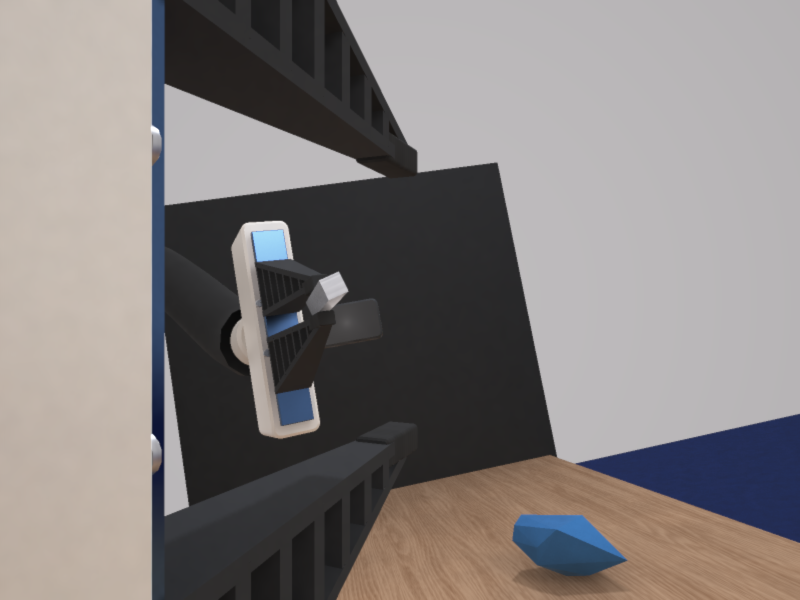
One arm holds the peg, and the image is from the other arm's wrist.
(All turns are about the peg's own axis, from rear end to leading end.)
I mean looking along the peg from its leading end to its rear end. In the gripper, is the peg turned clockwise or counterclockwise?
Counterclockwise
